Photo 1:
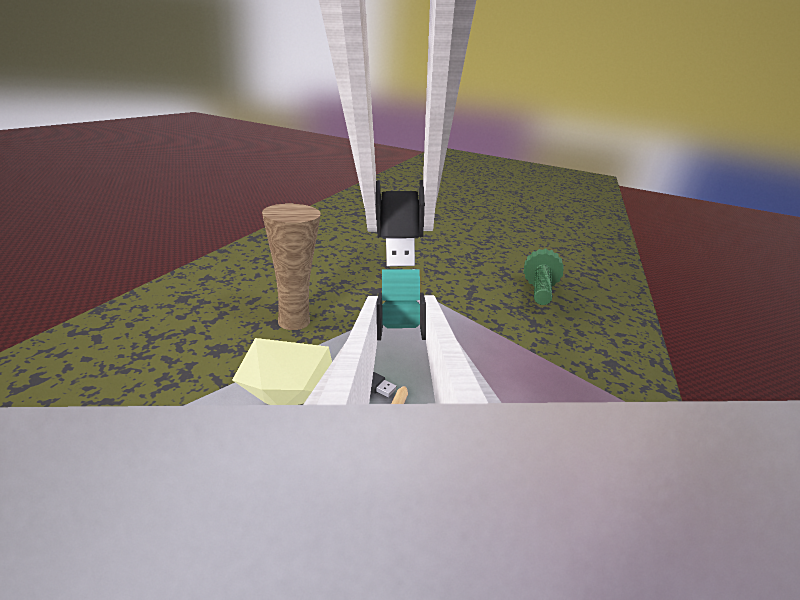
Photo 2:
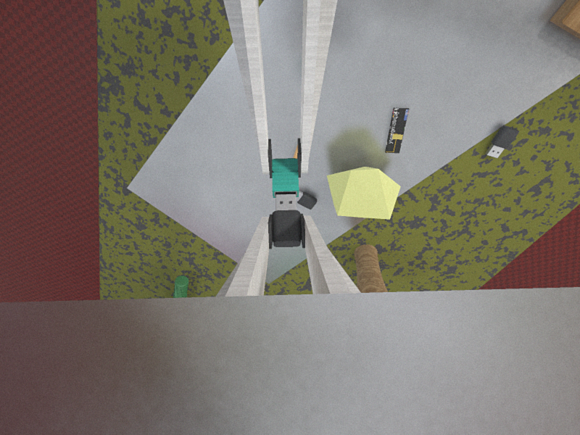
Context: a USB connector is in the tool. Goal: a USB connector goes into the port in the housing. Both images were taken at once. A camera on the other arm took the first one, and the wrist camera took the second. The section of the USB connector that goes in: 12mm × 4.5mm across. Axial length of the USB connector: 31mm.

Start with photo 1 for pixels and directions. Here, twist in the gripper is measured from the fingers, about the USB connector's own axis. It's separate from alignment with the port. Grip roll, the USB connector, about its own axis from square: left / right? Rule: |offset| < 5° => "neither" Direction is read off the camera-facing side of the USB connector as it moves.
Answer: neither
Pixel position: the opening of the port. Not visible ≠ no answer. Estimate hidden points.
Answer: [400, 269]
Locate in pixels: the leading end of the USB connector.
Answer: [400, 266]
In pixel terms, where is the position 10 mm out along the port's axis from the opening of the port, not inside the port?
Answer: [400, 246]
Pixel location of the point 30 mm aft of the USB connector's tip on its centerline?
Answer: [399, 195]
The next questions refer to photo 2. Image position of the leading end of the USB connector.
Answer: [285, 196]
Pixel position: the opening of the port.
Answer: [285, 194]
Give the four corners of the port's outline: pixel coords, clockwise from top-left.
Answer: [275, 192], [296, 191], [296, 195], [275, 196]
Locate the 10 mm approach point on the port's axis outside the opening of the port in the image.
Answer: [286, 208]
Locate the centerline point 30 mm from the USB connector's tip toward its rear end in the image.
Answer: [287, 242]
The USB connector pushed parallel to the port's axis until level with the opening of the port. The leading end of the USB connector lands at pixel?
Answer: [285, 194]
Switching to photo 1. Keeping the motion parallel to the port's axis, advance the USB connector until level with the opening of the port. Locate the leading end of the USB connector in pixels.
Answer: [400, 269]
